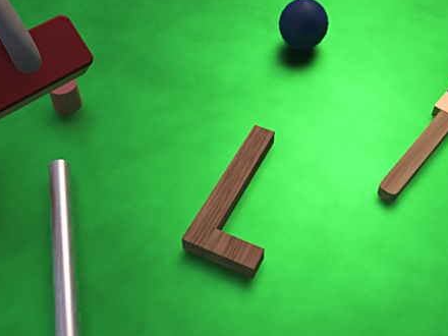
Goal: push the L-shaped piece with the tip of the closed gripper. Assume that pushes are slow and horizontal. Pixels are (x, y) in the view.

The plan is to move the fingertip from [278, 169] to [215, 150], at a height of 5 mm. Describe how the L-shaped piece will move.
It slides, and turns counterclockwise by about 35° (seen from above).
